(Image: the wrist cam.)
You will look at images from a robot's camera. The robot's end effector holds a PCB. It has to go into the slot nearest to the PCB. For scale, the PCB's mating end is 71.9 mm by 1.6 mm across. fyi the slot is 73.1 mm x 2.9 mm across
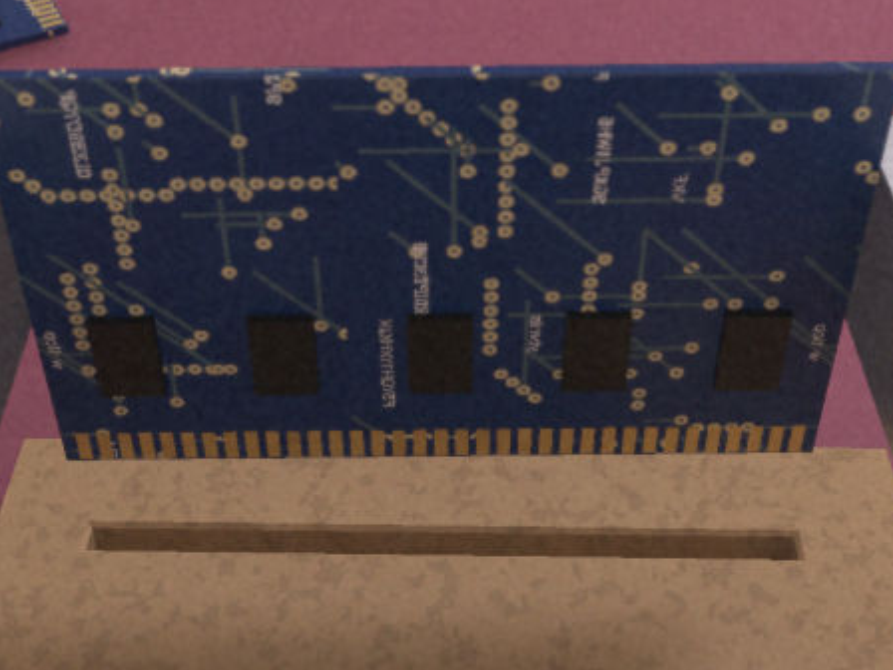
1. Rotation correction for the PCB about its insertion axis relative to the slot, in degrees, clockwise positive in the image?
+2
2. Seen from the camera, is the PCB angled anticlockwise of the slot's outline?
Yes
